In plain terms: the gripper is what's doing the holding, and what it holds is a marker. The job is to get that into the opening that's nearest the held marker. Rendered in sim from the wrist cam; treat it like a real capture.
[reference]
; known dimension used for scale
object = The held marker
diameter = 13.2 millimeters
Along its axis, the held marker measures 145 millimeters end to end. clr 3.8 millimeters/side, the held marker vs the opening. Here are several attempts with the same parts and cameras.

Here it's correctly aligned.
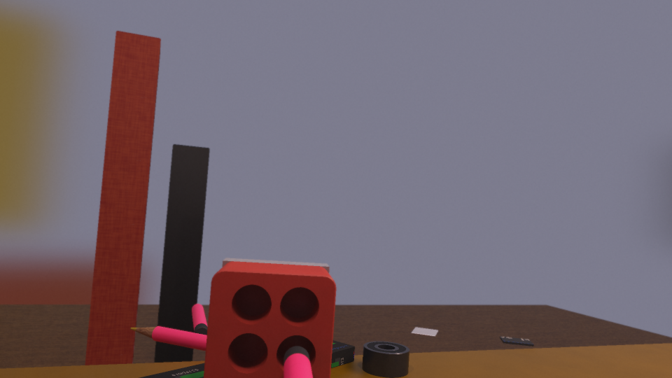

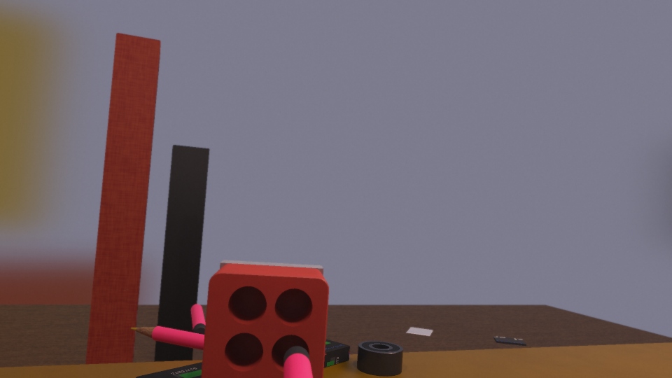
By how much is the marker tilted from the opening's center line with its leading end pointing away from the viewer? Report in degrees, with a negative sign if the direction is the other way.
0
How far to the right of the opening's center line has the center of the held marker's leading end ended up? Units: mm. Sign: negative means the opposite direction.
3
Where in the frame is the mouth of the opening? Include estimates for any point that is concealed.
(290, 353)
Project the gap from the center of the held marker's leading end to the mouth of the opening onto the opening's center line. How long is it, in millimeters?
17 mm

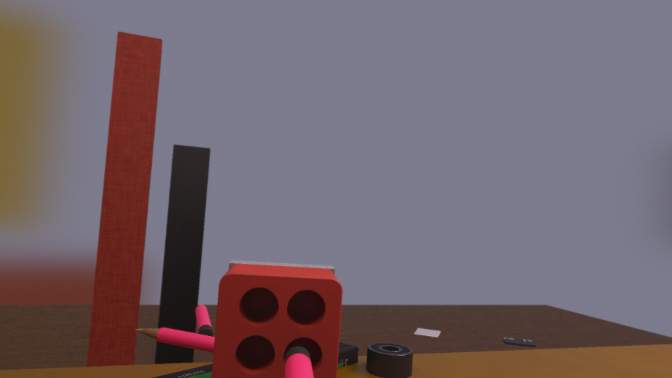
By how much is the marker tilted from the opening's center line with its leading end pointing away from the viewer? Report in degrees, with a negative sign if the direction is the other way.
0
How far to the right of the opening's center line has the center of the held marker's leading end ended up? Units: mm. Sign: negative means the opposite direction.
-3
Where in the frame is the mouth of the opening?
(303, 356)
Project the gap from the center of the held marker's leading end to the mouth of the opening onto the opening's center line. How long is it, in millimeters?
8 mm

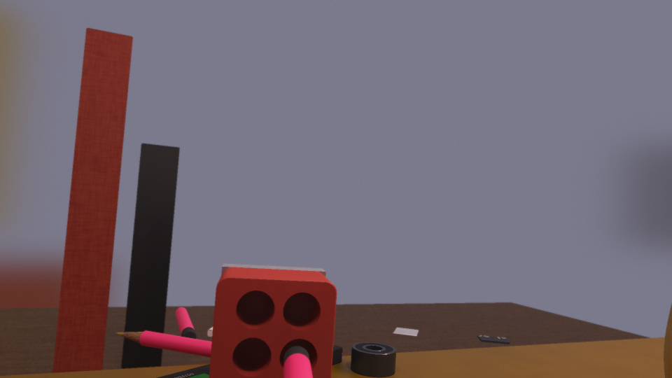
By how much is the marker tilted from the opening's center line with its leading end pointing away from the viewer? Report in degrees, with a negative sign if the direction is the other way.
1
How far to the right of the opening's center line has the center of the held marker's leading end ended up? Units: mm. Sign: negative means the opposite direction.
-1
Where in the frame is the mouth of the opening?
(298, 358)
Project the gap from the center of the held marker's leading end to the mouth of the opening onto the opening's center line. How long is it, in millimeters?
16 mm

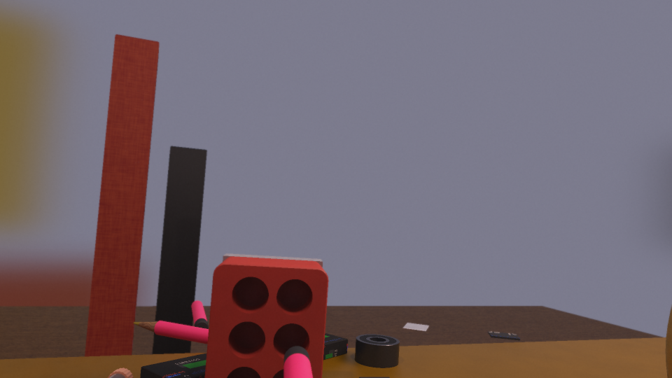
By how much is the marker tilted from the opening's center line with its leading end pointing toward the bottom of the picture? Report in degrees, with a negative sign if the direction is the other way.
0
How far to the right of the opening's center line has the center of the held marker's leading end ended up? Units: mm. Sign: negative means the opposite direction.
2
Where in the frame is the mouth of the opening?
(291, 341)
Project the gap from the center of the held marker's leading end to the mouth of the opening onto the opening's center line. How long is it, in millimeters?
Unclear when looking along the axis: roughly 3 to 33 mm. A look from the side would help.

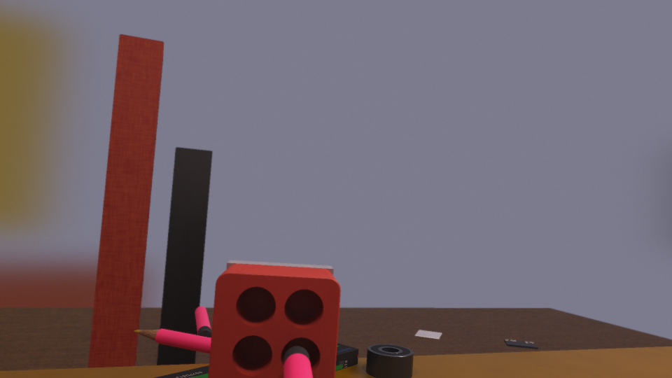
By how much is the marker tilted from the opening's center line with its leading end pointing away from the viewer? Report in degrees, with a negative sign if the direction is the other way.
0
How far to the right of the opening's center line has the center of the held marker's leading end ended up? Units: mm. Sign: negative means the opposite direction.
-2
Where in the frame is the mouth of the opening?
(300, 357)
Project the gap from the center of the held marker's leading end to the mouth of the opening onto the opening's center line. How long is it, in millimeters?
5 mm

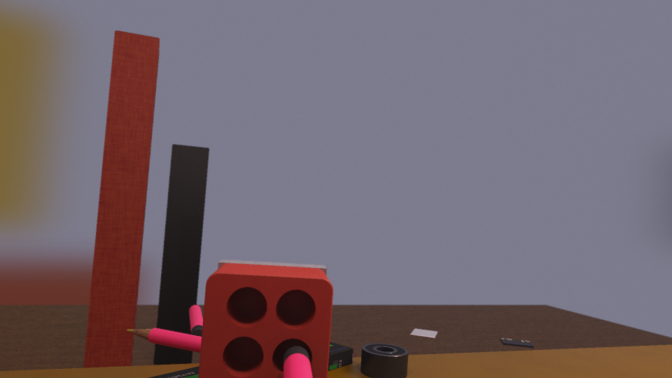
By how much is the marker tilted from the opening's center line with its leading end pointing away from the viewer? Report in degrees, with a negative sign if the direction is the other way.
0
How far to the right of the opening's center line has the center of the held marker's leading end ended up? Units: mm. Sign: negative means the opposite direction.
2
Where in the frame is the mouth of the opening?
(292, 358)
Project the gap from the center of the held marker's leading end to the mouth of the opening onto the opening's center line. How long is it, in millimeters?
2 mm
